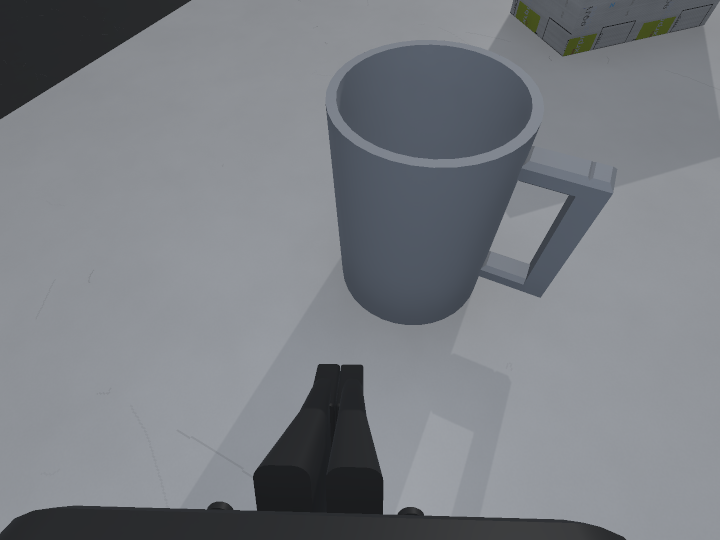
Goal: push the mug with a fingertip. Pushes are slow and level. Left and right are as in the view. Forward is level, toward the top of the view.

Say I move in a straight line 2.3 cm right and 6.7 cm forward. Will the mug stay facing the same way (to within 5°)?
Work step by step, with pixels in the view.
The push goes from [341, 387] to [401, 227].
In the view, it goes mostly up.
The center of mass is at [430, 213]. Projected to the push's height, it's at [431, 208].
The push's line passes left of the center of mass.
Pushing up, left of the center of mass, turns it clockwise.
Answer: No.

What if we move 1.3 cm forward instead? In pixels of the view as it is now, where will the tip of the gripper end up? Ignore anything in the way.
[342, 349]

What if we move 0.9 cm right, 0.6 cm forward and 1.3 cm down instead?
[367, 383]
